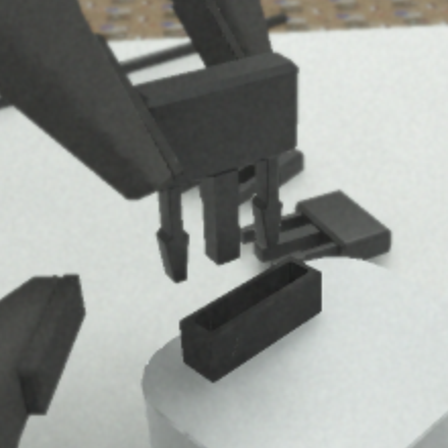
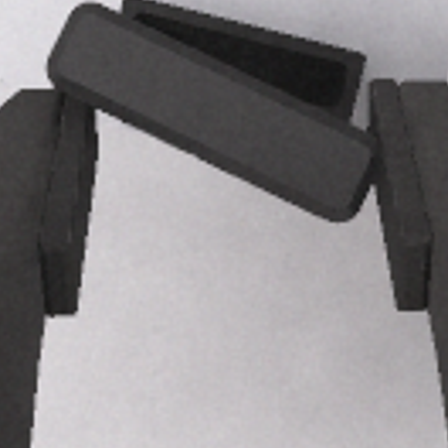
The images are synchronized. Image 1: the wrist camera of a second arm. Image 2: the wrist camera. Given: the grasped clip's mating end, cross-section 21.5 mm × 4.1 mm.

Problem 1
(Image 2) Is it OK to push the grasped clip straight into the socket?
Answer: Not yet. Tilt the grasped clip's rear end 2.1° toward the bottom of the picture, pivoting on its bottom. Turn it 11.5° counterclockwise, as seen from its rear end. Move the grasped clip 0.19 cm right and 0.68 cm toward the top of the picture. Then push it straight in.
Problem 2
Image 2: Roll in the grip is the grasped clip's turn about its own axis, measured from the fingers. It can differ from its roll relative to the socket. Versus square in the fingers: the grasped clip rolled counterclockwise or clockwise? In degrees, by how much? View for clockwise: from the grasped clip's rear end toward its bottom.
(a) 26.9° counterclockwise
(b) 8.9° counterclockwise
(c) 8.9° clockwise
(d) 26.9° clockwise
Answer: d
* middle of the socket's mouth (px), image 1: (252, 294)
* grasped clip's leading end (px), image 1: (222, 258)
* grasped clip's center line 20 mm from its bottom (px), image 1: (218, 148)
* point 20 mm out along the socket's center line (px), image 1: (247, 183)
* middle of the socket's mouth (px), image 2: (236, 60)
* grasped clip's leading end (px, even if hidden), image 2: (216, 128)
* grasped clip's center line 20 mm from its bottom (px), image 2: (214, 118)
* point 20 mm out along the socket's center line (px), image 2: (237, 46)
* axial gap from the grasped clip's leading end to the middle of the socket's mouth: 0.36 cm
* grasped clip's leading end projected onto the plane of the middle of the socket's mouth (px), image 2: (216, 128)
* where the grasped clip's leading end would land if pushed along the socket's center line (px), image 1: (224, 276)
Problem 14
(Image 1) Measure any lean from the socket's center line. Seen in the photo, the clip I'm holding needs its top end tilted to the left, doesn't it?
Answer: Yes
